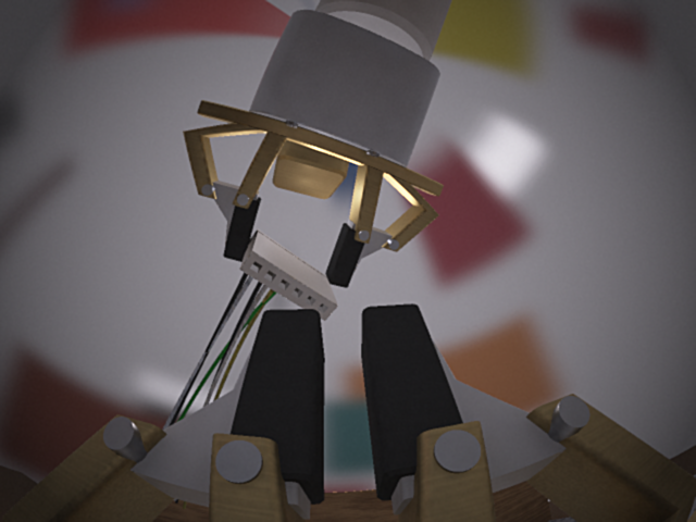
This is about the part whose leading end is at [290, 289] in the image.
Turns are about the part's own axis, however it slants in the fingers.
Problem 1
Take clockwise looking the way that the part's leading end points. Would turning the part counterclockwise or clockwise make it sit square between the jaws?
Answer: Clockwise

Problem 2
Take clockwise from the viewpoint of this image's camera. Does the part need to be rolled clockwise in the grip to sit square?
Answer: No

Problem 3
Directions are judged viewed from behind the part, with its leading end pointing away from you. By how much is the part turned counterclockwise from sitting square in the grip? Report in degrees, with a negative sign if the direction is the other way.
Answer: 20

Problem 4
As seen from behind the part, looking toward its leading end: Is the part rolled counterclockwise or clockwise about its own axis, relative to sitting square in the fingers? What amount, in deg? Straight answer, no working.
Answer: Counterclockwise, 20°
